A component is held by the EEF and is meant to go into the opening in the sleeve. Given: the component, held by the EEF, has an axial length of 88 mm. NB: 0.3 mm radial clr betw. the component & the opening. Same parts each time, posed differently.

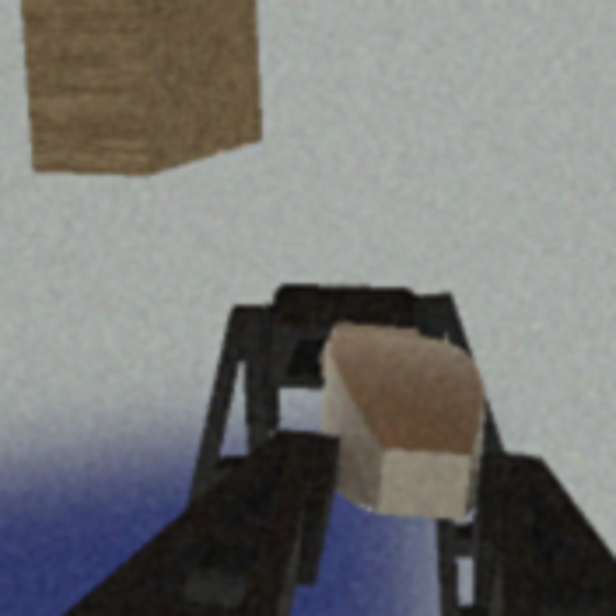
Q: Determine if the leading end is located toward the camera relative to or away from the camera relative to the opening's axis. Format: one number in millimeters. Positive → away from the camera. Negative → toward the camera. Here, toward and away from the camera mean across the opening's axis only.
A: -3.8

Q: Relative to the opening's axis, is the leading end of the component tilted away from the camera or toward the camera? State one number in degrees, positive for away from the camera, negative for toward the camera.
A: 7
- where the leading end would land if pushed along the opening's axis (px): (374, 338)

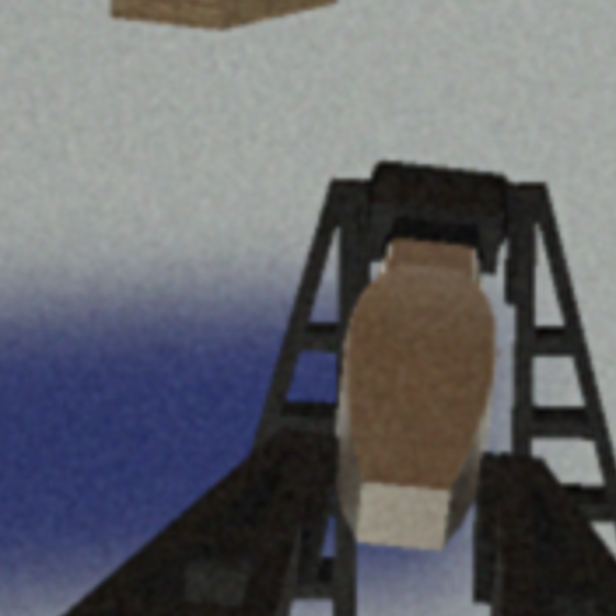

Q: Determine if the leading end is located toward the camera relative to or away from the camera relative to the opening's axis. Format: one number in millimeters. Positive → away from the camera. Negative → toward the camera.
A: 0.0

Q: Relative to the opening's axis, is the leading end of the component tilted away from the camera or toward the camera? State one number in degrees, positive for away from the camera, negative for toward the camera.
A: 0
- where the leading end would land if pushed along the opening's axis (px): (434, 239)

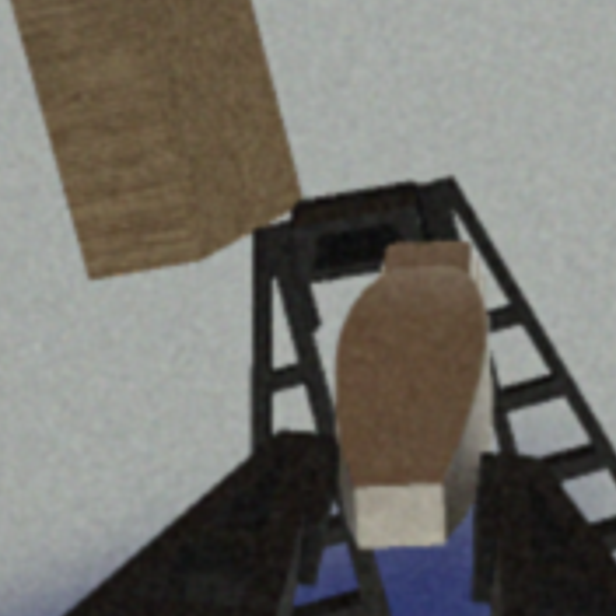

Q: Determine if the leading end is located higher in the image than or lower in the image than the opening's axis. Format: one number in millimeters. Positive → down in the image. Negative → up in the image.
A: -2.7

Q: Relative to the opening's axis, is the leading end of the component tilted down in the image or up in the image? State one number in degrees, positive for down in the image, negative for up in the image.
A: -6
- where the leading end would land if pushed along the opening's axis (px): (427, 230)

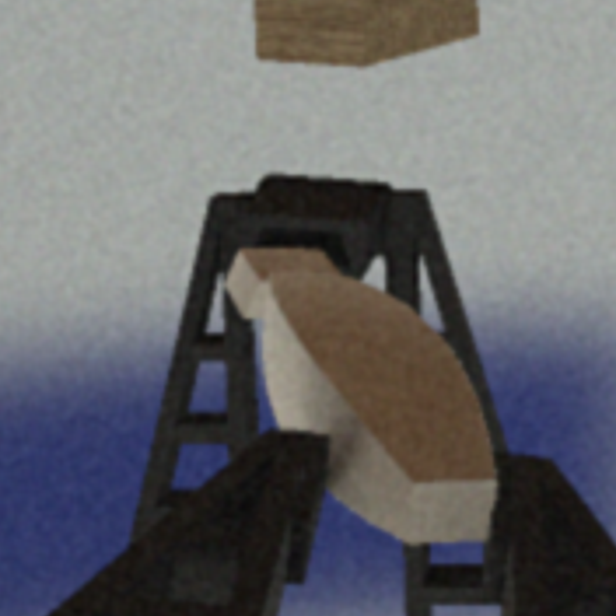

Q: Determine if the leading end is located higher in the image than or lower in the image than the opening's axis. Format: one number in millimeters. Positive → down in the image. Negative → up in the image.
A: -2.8

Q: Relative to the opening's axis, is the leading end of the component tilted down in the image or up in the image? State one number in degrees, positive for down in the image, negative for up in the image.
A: -1
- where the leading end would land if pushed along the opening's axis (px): (301, 230)

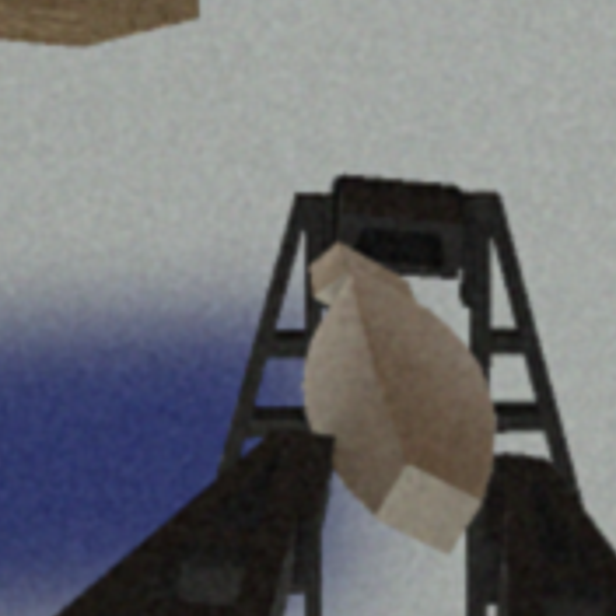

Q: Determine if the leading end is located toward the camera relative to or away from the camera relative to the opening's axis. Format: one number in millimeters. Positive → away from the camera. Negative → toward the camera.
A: -3.8

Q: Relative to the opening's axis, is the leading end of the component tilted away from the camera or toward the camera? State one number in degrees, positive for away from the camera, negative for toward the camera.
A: 1
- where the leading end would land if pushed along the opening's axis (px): (361, 229)

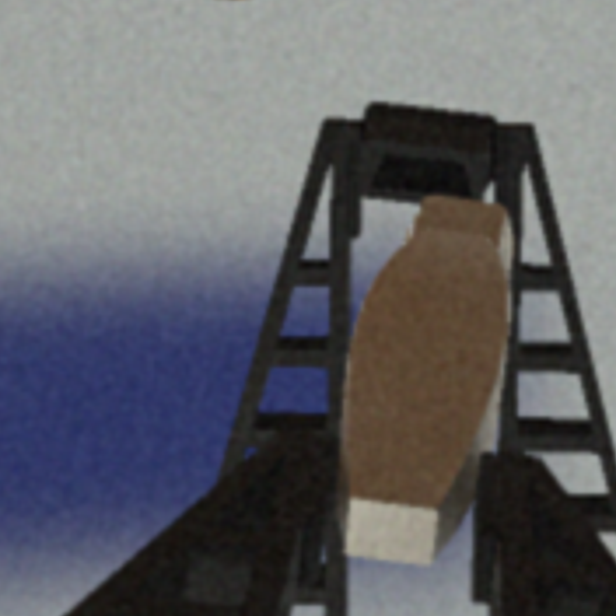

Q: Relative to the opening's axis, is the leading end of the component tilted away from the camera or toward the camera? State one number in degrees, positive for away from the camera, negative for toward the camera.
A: -5
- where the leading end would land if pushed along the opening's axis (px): (467, 179)

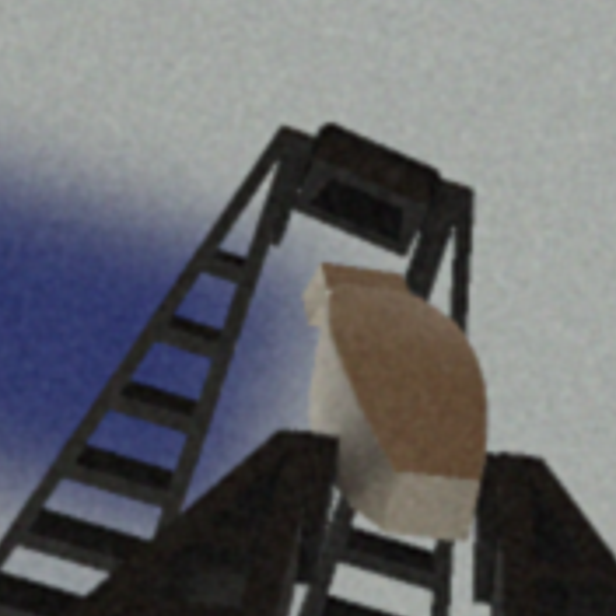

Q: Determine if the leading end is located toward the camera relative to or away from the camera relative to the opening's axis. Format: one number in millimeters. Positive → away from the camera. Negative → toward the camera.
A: 3.7

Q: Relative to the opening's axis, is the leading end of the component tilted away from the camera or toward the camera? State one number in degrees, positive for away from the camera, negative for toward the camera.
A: 5
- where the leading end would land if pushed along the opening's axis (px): (369, 232)

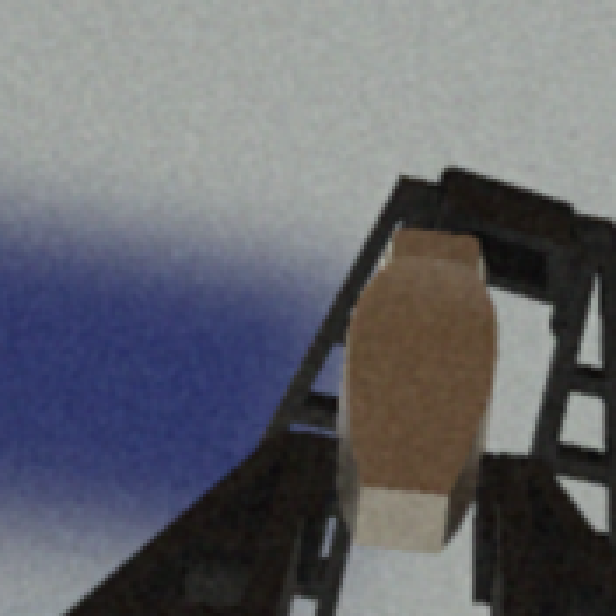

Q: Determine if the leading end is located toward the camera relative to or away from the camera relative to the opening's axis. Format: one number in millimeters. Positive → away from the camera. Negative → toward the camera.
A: -2.5

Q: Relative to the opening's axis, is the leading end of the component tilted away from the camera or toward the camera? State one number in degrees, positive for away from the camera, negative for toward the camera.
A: -1
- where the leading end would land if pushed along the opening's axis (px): (436, 240)
